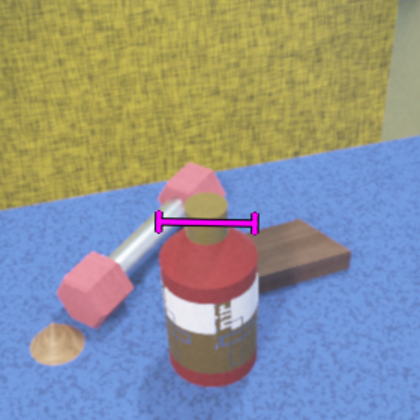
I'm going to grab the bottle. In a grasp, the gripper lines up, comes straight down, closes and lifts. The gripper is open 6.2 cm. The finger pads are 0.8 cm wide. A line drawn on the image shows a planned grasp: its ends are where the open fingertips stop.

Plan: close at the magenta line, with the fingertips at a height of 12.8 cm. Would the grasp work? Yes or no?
Yes
